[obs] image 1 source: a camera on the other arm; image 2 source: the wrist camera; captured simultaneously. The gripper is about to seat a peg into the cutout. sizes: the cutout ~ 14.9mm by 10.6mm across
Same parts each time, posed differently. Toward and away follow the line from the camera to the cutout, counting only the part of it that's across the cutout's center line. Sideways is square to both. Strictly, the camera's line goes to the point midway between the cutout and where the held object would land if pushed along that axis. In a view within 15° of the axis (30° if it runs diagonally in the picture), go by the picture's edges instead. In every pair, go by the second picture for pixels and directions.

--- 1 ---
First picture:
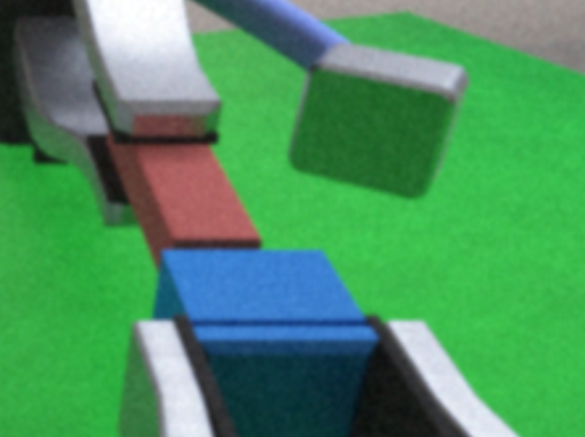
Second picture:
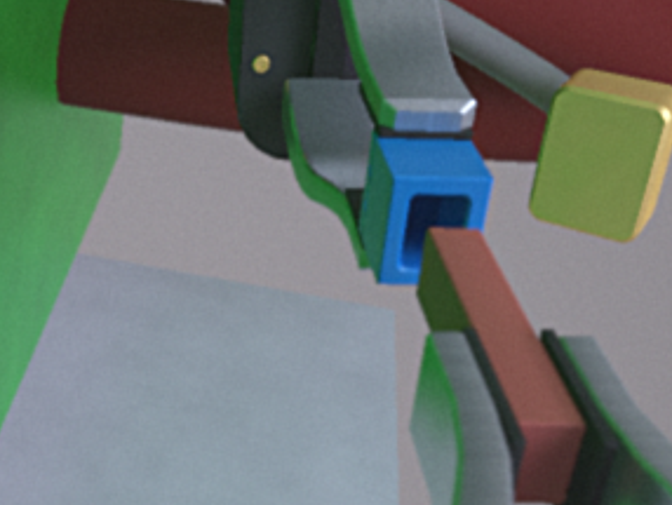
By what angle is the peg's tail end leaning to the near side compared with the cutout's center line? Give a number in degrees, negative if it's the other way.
0
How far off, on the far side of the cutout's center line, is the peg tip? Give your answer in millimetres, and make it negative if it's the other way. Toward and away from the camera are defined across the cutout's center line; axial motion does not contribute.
0.0
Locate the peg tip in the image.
(447, 263)
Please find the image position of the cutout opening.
(433, 233)

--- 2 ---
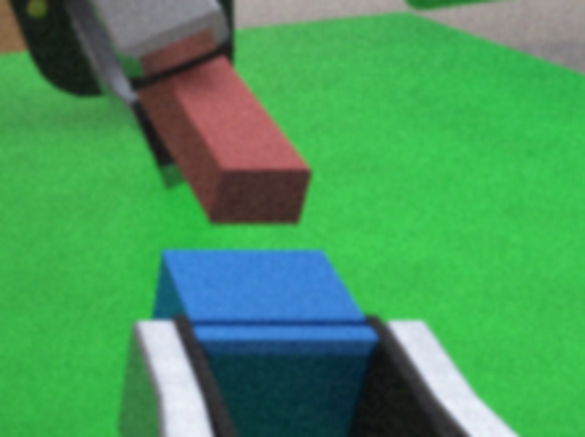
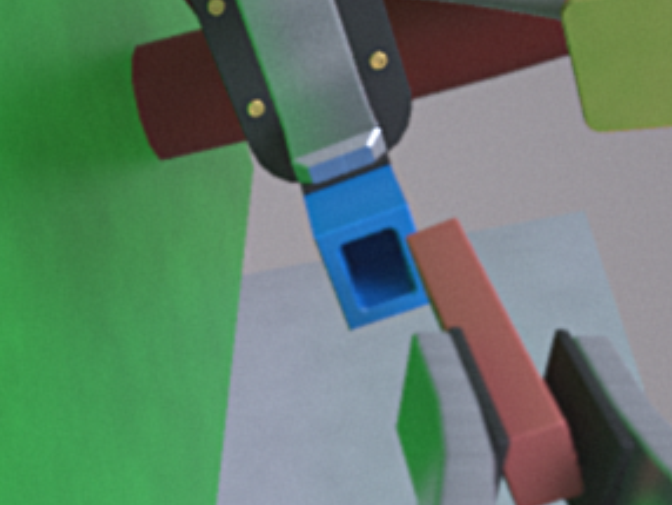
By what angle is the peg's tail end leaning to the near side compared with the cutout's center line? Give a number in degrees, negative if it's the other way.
-2
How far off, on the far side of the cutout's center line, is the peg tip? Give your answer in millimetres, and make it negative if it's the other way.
-5.0
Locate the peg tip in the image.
(441, 257)
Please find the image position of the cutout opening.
(377, 270)

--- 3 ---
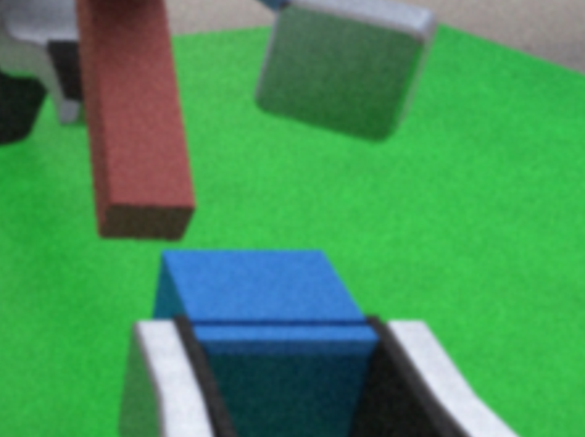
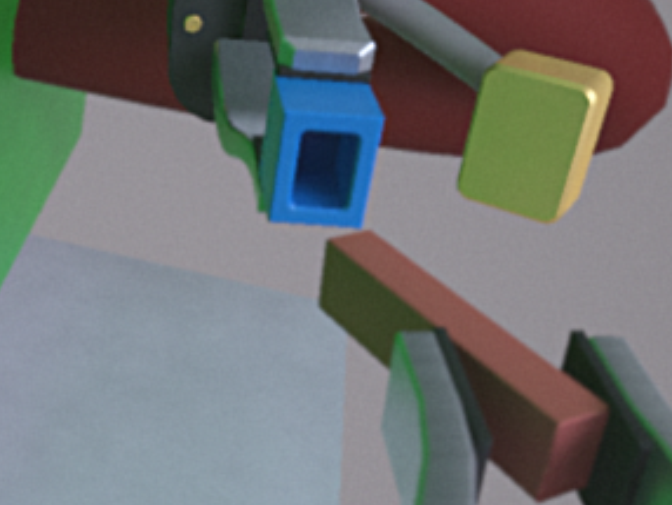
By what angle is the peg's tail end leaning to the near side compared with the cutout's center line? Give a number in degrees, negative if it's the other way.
-10
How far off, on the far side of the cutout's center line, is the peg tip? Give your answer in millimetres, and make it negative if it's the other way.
+8.6
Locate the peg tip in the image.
(343, 268)
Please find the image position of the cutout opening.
(324, 172)

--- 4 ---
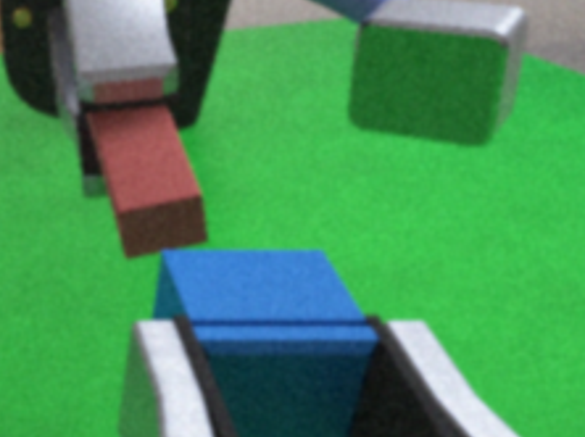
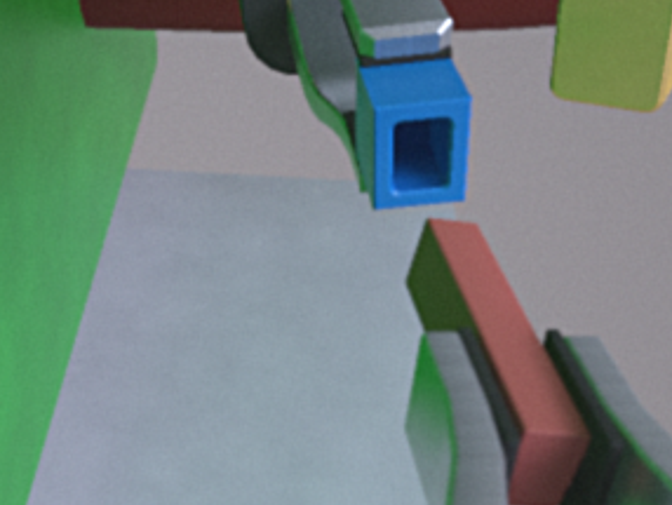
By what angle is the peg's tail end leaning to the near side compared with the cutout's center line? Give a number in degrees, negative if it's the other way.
+1
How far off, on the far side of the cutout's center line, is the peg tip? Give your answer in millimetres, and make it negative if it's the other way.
+3.3
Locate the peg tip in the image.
(440, 253)
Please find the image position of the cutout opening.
(421, 156)

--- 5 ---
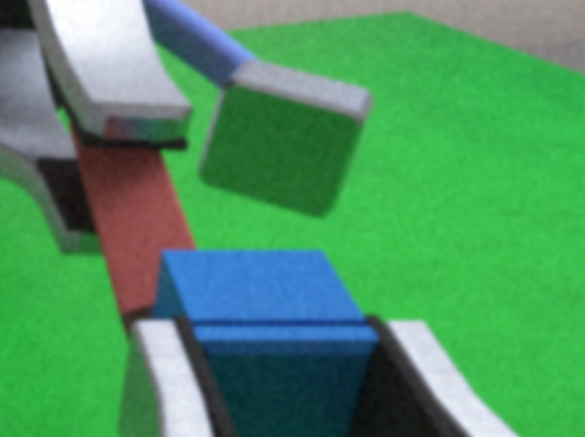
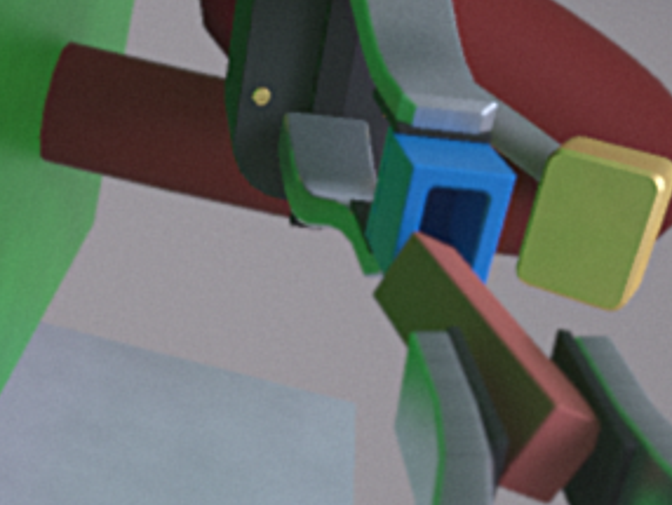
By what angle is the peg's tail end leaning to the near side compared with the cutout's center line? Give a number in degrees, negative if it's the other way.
-6
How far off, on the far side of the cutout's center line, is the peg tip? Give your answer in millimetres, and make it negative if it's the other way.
+1.9
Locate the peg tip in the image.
(412, 272)
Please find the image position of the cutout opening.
(449, 230)
